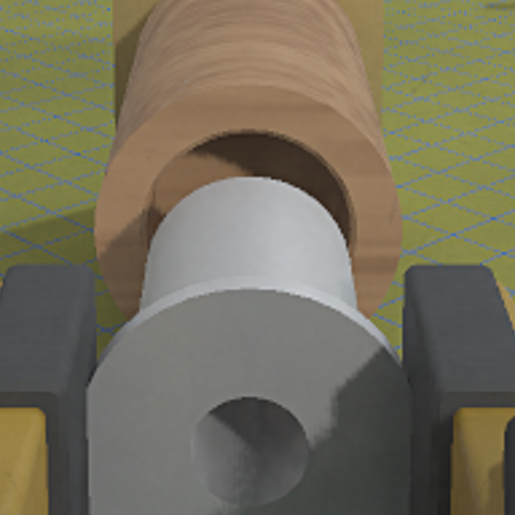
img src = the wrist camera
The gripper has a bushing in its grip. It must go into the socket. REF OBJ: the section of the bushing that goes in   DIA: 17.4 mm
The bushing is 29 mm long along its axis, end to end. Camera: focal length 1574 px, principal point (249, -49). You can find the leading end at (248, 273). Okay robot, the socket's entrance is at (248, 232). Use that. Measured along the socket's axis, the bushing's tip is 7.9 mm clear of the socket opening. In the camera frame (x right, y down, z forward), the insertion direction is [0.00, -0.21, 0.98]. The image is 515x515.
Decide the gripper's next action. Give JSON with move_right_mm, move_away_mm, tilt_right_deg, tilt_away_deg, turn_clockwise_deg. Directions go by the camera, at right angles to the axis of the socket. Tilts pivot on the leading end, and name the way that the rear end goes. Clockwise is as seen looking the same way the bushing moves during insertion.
{"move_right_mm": 0.0, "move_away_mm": -0.5, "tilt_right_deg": 0, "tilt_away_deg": 0, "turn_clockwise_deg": 0}
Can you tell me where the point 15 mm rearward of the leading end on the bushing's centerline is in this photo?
(248, 353)
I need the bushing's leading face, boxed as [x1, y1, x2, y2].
[147, 177, 349, 366]
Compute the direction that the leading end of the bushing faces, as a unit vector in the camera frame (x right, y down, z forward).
[0.00, -0.21, 0.98]
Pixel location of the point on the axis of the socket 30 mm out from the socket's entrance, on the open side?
(248, 392)
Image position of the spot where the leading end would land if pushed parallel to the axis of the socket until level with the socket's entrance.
(248, 237)
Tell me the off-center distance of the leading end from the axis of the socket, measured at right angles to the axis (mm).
0.5
